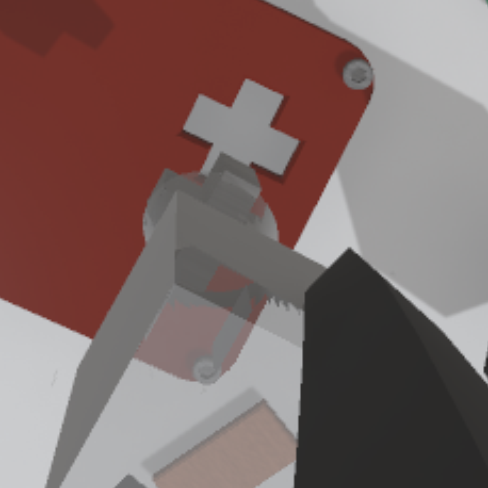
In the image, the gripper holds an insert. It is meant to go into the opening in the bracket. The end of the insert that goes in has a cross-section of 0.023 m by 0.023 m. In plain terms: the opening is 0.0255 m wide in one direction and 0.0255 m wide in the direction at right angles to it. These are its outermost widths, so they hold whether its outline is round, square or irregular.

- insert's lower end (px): (208, 210)
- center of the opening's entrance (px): (241, 137)
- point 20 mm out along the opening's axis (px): (238, 161)
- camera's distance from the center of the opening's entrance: 20.6 cm
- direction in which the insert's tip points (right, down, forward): [-0.09, -0.11, 0.99]
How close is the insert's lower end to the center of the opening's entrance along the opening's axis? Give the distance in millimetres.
Can't tell exactly from nearly end-on: roughly 22 to 43 mm. A side view would settle it.
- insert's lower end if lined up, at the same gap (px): (237, 176)
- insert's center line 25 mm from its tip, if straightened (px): (200, 258)
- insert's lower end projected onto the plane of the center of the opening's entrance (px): (216, 166)
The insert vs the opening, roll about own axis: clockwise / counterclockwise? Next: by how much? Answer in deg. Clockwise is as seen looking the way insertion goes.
clockwise, 3.6°
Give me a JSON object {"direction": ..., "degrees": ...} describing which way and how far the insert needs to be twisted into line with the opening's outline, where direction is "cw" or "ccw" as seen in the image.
{"direction": "ccw", "degrees": 3.6}
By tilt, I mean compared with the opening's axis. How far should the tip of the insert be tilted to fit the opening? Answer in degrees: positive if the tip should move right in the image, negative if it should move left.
+4.4°
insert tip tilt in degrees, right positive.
-4.4
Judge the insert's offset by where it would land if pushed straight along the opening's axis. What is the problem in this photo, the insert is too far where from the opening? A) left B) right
A
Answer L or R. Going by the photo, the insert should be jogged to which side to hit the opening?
R
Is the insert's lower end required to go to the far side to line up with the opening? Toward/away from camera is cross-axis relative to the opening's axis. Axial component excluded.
no
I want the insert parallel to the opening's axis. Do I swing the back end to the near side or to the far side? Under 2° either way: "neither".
far side
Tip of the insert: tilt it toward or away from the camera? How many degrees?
Toward, 4.5°
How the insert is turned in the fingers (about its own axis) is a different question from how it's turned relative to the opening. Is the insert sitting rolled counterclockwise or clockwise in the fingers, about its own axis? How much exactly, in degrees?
counterclockwise, 12.8°
